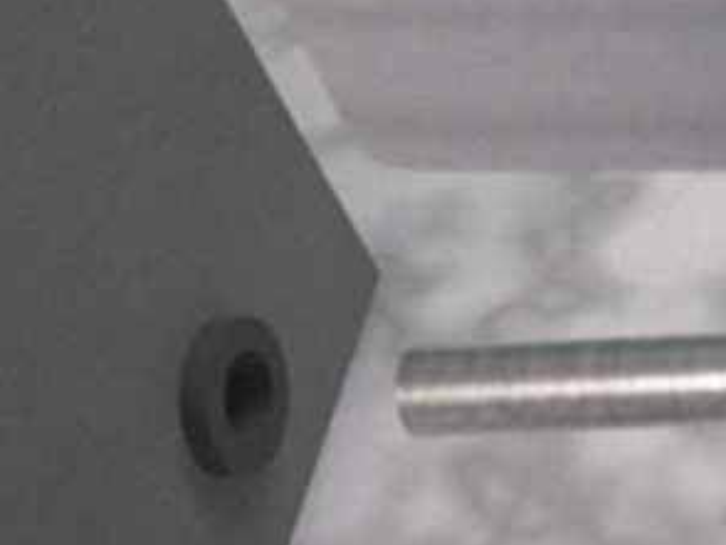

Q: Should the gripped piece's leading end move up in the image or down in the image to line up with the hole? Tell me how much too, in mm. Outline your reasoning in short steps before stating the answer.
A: Tip at (417, 392), hole at (249, 396)
Gap along the axis ≈ 19.2 mm
Pushed straight in, it lands at (206, 392)
Its miss has a component of 4.6 px up in the image
Scale that way ≈ 10.71 px/mm
Offset = 4.6 / 10.71 = 0.4 mm
Answer: down, 0.4 mm

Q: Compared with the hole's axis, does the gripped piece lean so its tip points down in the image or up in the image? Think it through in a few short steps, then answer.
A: Tip at (417, 392)
20 mm back along its center line: (633, 382)
If it were straight, that would be at (637, 392)
The difference has a component of 9.6 px up in the image
At about 11.01 px/mm, that's 9.6 / 11.01 = 0.9 mm
Its back end leans asin(0.9 / 20) = 3° that way, so its tip points down in the image
Answer: down

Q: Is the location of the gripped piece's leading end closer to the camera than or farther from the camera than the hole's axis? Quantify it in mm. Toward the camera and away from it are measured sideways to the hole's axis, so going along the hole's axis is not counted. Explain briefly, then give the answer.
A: Tip at (417, 392), hole at (249, 396)
Gap along the axis ≈ 19.2 mm
Pushed straight in, it lands at (206, 392)
Its miss has a component of 42.9 px closer to the camera
Scale that way ≈ 5.76 px/mm
Offset = 42.9 / 5.76 = 7.4 mm
Answer: closer, 7.4 mm
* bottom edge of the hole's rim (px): (249, 443)
